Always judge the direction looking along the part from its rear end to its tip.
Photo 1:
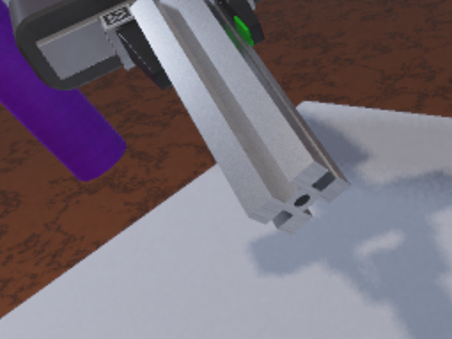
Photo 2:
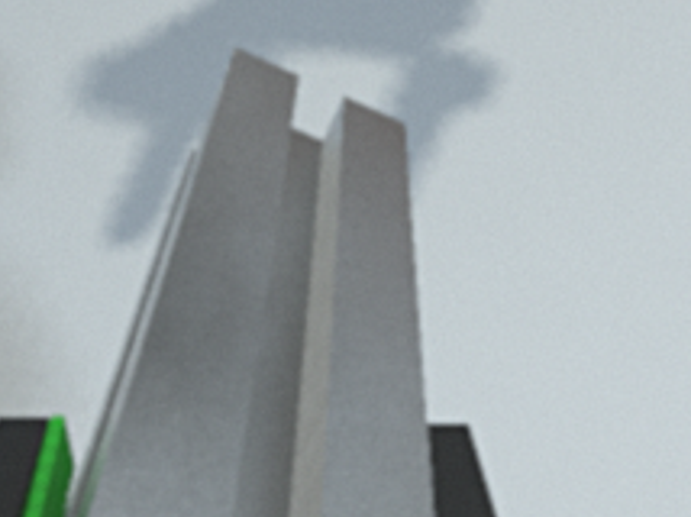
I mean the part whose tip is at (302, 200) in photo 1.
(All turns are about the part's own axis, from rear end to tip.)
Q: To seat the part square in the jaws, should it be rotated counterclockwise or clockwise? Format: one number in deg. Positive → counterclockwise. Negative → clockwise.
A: 24
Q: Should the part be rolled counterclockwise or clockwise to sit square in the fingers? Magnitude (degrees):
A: 24° counterclockwise
